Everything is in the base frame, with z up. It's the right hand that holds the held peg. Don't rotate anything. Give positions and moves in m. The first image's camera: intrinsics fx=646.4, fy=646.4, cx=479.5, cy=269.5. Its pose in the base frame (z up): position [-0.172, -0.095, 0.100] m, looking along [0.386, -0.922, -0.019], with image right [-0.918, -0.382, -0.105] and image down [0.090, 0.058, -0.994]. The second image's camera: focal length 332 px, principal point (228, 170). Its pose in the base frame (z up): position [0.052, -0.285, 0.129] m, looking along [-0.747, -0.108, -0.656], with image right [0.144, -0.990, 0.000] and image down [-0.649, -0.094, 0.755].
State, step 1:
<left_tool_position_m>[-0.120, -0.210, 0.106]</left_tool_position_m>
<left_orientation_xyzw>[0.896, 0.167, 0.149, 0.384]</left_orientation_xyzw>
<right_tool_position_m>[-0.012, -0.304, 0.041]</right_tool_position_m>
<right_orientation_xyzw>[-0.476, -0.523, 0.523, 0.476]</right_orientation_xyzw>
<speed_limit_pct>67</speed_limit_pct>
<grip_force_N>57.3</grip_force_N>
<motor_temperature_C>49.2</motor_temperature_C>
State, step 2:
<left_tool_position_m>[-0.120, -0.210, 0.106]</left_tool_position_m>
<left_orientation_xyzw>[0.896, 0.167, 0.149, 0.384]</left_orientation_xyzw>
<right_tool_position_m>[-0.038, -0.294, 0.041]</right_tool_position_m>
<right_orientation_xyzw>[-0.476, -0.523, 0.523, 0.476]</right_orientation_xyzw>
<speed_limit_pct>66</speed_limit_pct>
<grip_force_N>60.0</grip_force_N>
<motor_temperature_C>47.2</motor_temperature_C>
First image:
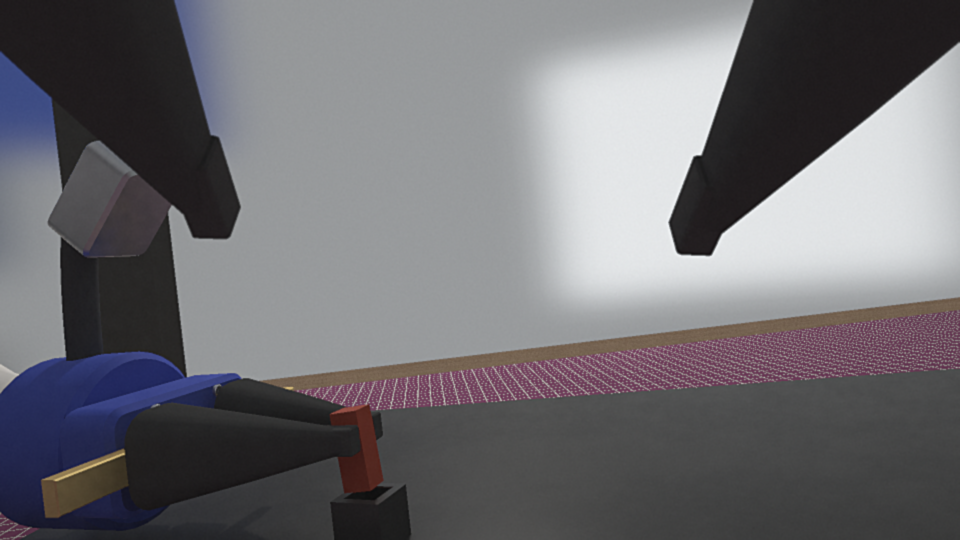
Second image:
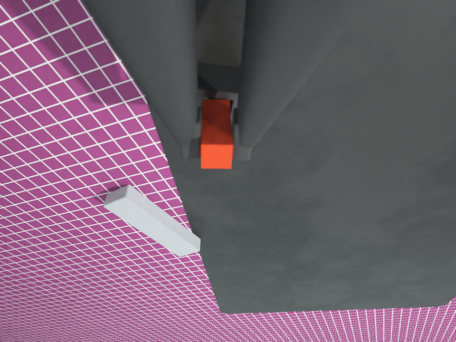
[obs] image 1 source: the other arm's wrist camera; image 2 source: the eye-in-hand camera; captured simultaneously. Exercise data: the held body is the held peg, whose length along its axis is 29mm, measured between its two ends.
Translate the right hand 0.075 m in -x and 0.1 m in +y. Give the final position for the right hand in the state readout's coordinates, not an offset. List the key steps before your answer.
Now at [-0.038, -0.294, 0.041]
Move by [-0.075, 0.100, 0.000]
x: -0.038 - 0.075 = -0.113
y: -0.294 + 0.100 = -0.194
z: 0.041 + 0.000 = 0.041
Answer: [-0.113, -0.194, 0.041]
